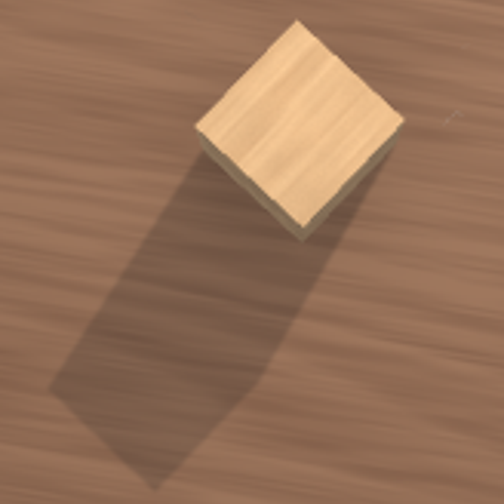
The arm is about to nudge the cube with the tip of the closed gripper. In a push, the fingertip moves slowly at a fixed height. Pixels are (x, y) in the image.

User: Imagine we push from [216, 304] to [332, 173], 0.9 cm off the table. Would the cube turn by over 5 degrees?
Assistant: Yes
